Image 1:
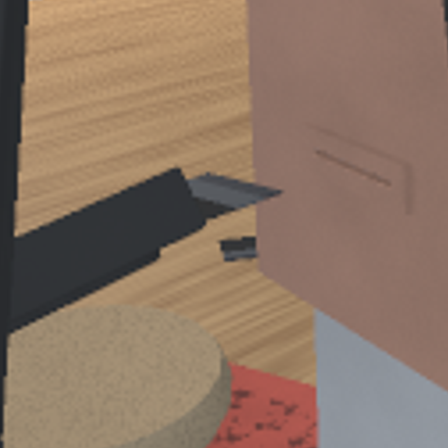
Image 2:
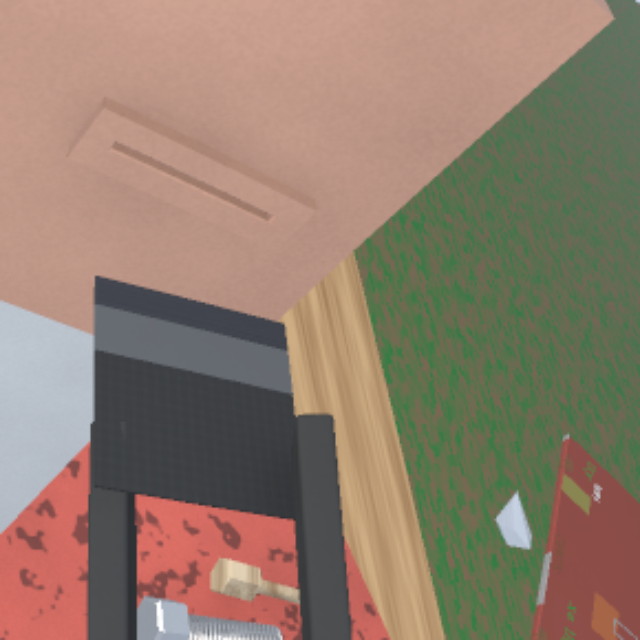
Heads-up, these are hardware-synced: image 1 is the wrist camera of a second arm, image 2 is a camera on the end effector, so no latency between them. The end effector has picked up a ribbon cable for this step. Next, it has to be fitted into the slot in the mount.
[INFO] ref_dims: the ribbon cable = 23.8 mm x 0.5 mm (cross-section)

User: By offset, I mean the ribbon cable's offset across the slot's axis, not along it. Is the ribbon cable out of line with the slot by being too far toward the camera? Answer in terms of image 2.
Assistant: Yes
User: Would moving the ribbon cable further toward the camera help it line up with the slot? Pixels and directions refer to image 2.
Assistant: No
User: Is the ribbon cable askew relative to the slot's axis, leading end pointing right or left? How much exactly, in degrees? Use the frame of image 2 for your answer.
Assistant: 2° left
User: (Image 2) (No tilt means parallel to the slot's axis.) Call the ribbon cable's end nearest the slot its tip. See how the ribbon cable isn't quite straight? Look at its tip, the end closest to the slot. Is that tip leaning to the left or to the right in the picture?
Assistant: Left
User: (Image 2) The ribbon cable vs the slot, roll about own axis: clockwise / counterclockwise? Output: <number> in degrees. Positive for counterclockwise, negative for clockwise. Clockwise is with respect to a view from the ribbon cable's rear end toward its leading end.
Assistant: 7
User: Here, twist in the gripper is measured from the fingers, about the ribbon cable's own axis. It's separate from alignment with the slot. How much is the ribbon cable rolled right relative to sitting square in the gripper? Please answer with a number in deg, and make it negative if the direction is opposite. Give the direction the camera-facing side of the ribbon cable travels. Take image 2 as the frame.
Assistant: 27
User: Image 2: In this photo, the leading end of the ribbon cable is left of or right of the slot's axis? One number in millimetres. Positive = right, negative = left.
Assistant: -0.4
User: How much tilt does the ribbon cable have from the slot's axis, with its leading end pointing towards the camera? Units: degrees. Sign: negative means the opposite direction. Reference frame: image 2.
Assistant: 3
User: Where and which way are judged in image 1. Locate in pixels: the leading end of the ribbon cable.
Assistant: (243, 182)
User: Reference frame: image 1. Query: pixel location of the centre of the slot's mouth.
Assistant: (349, 167)
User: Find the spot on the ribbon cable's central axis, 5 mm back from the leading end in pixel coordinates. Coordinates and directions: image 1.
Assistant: (221, 190)
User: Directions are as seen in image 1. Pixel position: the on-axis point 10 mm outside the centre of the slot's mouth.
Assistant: (308, 179)
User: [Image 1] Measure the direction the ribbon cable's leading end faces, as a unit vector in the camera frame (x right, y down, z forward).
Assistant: [0.76, -0.16, 0.63]
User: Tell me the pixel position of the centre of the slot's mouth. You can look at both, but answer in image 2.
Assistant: (195, 184)
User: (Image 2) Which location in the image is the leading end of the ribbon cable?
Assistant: (193, 301)
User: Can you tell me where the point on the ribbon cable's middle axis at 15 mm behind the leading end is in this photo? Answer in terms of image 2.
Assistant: (199, 413)
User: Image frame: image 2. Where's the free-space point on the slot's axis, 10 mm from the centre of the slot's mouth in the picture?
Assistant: (195, 238)
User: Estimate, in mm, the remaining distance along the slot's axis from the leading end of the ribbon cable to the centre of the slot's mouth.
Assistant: 23.1 mm
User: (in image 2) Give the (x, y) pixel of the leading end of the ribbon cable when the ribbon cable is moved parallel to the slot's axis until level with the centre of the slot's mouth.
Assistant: (192, 167)
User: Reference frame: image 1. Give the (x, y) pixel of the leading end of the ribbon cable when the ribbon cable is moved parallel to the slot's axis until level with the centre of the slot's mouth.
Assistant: (343, 153)
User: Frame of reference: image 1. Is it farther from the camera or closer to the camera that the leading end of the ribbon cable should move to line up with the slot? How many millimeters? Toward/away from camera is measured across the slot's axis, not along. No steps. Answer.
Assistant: 0.8 mm closer
